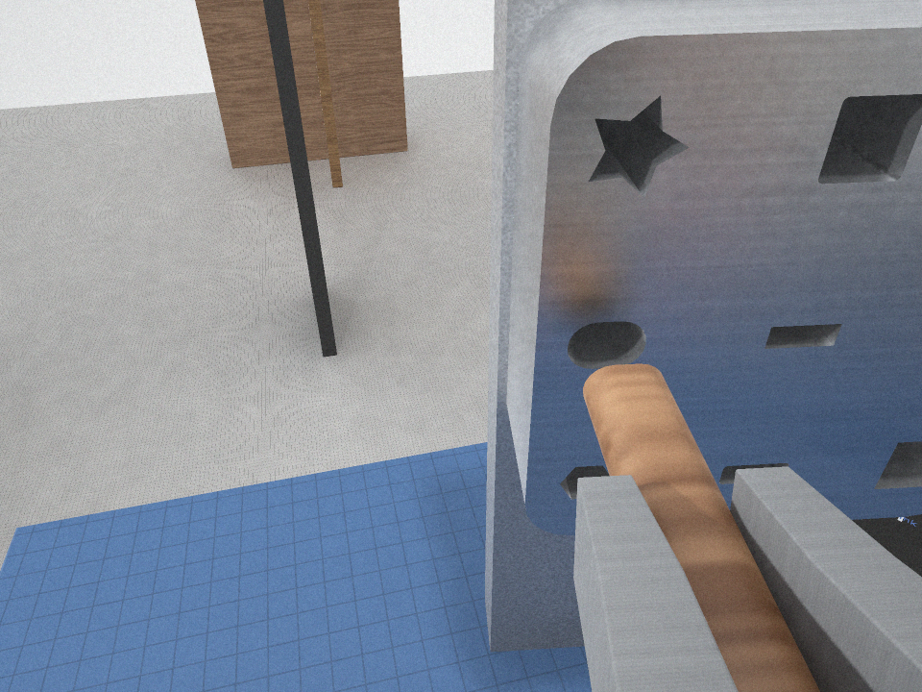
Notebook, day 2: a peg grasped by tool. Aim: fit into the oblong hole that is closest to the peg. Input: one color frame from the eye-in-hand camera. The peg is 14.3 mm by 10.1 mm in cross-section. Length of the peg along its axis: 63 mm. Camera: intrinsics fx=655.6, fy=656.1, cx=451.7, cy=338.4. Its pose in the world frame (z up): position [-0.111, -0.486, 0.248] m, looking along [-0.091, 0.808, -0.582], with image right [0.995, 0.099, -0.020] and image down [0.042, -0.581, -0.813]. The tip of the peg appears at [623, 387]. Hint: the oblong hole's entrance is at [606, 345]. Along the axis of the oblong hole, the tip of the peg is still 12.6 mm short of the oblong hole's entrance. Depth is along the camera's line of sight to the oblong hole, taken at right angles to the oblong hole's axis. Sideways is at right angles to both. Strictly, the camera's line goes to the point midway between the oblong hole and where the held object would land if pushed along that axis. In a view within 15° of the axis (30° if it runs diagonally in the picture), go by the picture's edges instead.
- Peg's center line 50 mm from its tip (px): [738, 667]
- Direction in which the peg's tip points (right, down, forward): [-0.05, -0.58, 0.81]
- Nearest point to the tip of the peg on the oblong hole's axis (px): [624, 387]
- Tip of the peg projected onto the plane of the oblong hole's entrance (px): [605, 345]
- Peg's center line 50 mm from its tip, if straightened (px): [738, 667]
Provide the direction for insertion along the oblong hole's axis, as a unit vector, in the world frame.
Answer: [-0.15, 0.99, 0.00]
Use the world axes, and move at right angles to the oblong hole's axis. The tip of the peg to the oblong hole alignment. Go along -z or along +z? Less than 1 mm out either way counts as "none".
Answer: none
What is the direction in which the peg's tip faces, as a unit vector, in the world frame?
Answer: [-0.15, 0.99, 0.00]
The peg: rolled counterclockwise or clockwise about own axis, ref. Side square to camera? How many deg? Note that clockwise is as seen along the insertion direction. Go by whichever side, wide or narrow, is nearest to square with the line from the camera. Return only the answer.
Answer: Clockwise, 24°
